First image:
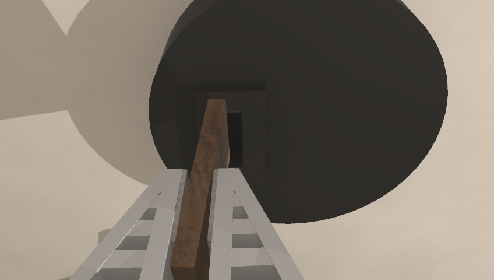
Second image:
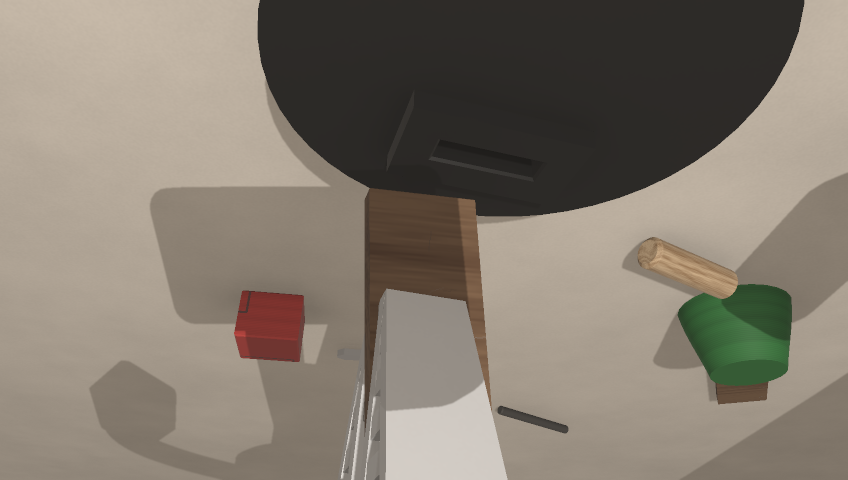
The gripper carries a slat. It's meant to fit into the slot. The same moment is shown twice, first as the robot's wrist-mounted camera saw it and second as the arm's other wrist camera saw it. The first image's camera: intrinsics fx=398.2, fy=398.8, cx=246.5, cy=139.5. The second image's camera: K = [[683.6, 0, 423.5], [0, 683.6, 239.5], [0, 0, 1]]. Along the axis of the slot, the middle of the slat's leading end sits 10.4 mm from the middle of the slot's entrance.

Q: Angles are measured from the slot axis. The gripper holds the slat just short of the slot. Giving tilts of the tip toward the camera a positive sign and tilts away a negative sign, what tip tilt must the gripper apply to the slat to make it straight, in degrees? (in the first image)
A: -6°

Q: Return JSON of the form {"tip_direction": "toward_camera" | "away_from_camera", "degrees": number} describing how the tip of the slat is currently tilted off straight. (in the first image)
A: {"tip_direction": "toward_camera", "degrees": 6}

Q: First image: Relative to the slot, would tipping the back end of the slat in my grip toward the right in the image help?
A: Yes

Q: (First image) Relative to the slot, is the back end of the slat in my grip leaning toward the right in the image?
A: No

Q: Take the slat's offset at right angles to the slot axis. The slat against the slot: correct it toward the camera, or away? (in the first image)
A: away

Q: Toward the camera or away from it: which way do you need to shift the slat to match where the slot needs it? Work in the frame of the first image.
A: Away

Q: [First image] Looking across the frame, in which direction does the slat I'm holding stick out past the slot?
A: To the left.

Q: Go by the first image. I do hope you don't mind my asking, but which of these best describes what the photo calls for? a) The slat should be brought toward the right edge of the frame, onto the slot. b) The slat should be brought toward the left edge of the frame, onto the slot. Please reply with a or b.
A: a

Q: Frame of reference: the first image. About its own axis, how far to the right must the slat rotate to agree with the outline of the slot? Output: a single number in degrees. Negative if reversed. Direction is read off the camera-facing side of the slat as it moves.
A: 0

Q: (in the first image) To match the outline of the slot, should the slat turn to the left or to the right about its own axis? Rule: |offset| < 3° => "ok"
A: ok

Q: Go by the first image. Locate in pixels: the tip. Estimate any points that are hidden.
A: (220, 128)

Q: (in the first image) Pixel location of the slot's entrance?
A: (232, 142)

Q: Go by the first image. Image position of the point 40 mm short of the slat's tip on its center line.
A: (195, 263)

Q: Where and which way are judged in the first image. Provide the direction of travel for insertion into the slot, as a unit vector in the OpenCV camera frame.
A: [0.00, -0.62, 0.79]

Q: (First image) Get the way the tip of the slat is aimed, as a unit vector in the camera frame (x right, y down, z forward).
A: [0.07, -0.69, 0.72]

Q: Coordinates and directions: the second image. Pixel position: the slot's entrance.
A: (488, 161)

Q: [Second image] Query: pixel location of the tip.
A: (420, 198)

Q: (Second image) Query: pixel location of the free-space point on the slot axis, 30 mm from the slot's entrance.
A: (491, 294)

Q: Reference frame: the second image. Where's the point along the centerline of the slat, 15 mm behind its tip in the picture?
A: (423, 271)

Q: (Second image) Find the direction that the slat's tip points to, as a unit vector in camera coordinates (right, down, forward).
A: [-0.04, -0.90, 0.44]

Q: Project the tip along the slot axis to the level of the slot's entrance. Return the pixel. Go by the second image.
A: (421, 156)

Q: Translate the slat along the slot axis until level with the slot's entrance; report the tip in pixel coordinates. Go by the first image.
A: (221, 107)

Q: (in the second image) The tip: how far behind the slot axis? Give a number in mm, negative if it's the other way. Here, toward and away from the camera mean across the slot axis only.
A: -2

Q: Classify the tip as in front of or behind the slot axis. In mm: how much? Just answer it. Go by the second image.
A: In front, 2 mm

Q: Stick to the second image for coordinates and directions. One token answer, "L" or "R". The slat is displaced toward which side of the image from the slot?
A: L
